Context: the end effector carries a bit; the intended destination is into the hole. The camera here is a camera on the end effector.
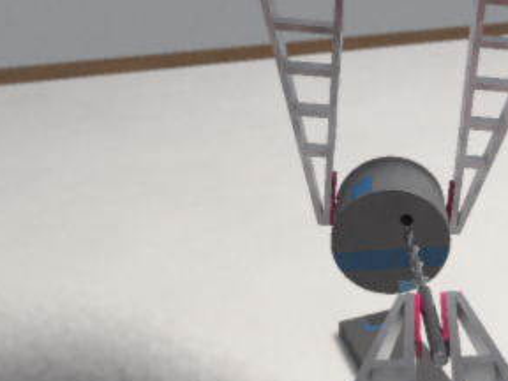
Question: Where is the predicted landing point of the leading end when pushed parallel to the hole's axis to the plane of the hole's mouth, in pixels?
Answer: [408, 226]

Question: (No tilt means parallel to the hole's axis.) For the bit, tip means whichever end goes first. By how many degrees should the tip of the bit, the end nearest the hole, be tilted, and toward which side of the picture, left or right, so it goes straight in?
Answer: 4° to the right

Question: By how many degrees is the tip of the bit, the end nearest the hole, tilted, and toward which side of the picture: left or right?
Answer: 4° to the left

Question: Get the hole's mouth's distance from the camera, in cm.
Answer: 19.8 cm

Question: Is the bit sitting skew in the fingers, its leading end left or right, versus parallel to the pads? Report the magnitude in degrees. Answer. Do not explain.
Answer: left, 6°

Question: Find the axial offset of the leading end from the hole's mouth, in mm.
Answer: 3 mm

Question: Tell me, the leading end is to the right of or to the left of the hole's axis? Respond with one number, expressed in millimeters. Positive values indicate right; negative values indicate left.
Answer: 1

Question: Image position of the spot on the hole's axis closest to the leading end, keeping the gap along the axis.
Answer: [406, 225]

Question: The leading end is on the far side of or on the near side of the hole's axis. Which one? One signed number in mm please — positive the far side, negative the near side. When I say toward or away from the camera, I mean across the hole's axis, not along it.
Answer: 2

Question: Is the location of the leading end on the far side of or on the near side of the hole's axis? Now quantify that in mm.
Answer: far side, 2 mm

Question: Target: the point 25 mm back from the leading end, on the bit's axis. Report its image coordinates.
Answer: [419, 273]

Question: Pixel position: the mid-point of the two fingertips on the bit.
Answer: [430, 300]

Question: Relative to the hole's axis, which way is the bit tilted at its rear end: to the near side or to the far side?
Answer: near side

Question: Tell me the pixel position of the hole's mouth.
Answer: [406, 220]

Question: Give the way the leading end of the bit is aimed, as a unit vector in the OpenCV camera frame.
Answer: [-0.11, -0.27, 0.96]

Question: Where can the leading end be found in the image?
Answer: [409, 232]

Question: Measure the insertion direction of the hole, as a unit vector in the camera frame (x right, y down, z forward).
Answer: [-0.04, -0.36, 0.93]
